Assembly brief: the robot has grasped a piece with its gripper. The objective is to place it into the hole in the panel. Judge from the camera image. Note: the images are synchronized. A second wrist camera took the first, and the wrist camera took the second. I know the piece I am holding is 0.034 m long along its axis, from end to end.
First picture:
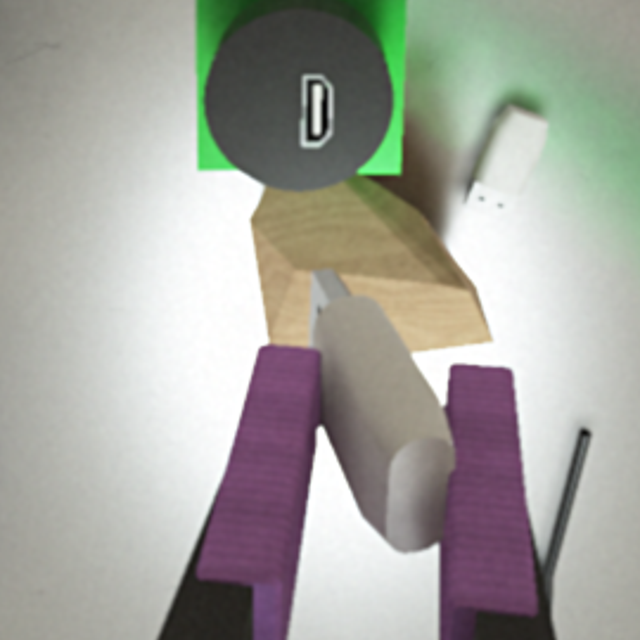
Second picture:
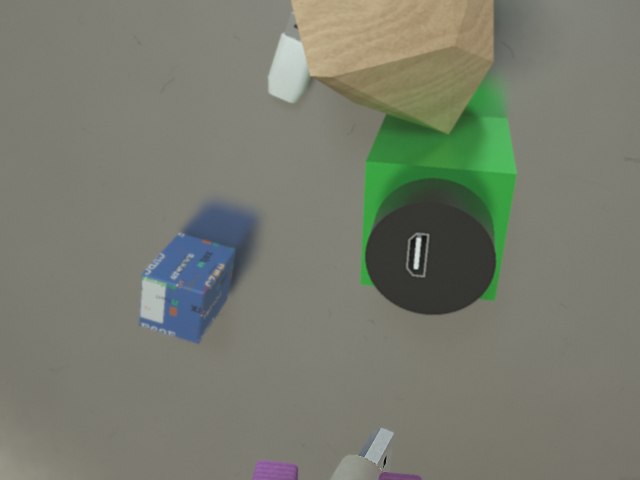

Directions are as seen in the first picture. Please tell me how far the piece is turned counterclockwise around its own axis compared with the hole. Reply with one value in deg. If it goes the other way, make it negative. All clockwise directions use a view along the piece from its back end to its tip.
-1
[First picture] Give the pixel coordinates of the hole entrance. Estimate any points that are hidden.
(317, 111)
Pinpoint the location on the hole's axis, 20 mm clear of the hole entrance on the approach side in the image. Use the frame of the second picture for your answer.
(411, 288)
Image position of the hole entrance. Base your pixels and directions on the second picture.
(417, 254)
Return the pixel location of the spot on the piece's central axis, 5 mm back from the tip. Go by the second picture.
(371, 470)
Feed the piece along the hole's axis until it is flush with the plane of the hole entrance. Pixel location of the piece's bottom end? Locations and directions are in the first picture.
(320, 109)
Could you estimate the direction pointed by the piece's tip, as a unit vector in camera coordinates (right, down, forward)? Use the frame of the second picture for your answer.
[0.46, -0.43, 0.77]
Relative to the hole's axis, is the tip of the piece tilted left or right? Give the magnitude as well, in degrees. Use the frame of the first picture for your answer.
Left, 15°
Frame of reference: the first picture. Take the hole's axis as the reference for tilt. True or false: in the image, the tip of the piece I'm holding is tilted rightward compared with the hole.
False
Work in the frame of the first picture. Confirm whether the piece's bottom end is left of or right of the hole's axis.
Right
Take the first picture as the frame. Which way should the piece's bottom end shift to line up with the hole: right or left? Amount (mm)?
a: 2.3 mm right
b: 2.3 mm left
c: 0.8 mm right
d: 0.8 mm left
d
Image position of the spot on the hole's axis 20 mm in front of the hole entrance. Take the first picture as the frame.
(317, 145)
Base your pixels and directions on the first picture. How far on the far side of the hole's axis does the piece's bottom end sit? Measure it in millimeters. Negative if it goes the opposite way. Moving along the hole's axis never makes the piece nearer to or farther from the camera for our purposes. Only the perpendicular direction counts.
-0.3
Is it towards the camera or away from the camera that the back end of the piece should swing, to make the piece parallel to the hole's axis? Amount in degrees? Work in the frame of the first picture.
0°
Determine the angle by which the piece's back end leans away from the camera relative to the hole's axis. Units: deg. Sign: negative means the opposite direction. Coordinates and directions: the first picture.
0
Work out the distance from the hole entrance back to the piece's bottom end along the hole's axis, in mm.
81.7 mm
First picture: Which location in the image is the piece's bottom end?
(325, 317)
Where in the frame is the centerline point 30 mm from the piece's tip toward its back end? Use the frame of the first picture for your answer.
(407, 471)
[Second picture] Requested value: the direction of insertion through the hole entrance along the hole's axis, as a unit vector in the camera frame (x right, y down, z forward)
[0.22, -0.46, 0.86]
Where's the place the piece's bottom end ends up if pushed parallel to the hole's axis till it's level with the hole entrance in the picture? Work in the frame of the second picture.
(414, 255)
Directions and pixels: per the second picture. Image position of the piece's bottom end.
(381, 452)
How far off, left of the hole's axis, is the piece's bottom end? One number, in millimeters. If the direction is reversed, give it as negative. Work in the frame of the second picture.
0.7
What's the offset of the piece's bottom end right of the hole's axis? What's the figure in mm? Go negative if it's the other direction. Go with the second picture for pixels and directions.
-0.7
